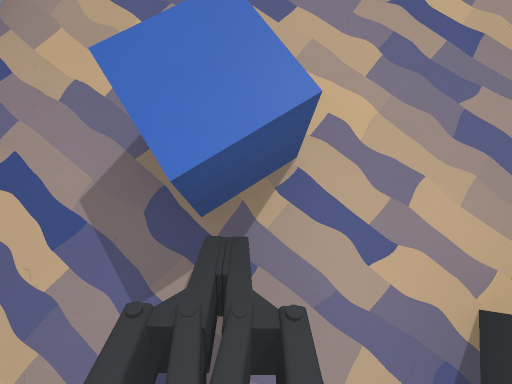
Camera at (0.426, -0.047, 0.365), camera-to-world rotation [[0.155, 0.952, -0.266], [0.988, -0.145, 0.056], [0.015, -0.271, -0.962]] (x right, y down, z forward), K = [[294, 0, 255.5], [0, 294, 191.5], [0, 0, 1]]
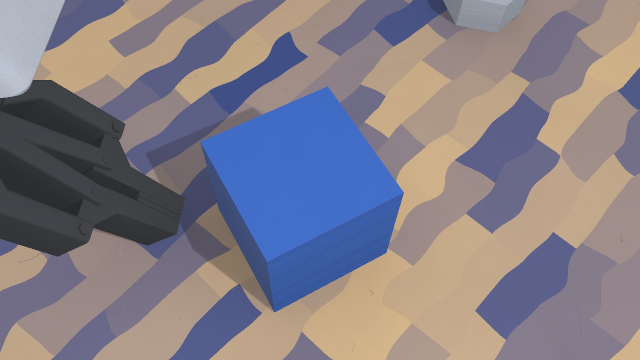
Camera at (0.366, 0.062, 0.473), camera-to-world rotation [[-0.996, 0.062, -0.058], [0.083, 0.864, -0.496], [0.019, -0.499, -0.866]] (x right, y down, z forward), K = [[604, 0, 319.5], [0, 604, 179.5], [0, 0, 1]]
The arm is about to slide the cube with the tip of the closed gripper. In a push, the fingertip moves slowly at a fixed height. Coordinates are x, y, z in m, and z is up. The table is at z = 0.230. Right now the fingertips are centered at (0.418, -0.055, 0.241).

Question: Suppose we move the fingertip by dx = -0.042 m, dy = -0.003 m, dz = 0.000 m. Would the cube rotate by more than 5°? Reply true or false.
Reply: true

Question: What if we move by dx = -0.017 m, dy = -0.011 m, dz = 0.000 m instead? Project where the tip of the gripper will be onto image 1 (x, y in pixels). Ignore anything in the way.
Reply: (197, 220)

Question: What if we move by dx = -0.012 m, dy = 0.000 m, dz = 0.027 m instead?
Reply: (216, 216)
